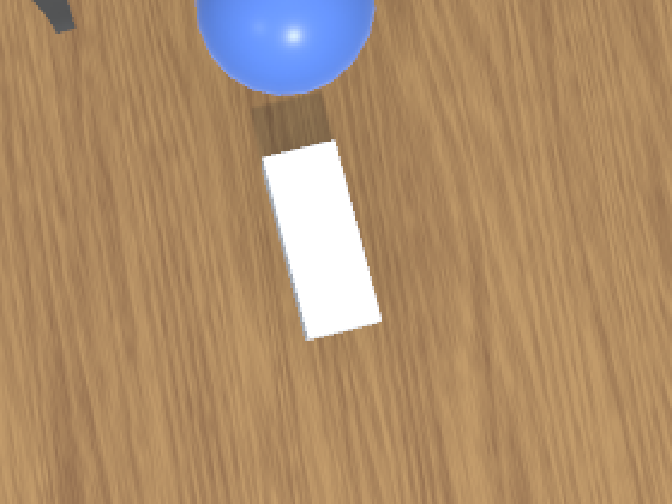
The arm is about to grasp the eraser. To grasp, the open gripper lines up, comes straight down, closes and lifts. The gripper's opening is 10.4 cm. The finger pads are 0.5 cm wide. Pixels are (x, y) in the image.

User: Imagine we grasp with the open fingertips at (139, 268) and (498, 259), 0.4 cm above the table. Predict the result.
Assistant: It's held firmly, and lifts cleanly.
